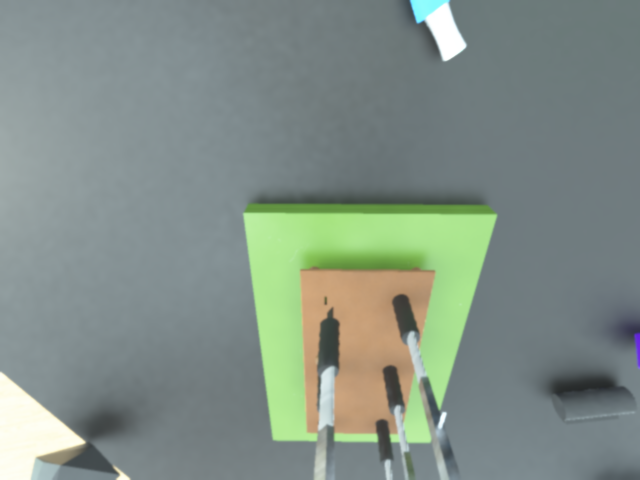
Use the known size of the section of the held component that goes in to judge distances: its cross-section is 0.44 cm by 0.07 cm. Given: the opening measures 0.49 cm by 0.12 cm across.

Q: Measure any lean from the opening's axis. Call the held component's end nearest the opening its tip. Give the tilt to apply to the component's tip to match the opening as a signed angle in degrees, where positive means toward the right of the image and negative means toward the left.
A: -2°

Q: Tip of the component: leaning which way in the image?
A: Right

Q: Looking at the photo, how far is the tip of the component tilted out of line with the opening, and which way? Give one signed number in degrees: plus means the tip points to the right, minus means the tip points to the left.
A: 2°

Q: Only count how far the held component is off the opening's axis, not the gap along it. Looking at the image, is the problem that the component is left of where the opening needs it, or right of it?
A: It's right of it.

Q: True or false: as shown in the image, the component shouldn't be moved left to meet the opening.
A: False

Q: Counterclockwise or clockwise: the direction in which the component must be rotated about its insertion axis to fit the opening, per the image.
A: counterclockwise

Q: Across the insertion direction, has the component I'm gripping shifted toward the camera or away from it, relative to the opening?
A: It has shifted toward the camera.

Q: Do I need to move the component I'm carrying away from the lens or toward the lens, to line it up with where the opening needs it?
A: I need to move it away from the lens.

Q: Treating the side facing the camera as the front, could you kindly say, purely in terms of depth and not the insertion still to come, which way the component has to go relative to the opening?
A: Toward the back

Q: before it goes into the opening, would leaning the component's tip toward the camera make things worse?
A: yes

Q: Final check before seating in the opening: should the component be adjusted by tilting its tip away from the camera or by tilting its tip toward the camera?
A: It should be adjusted by tilting its tip 2° away from the camera.
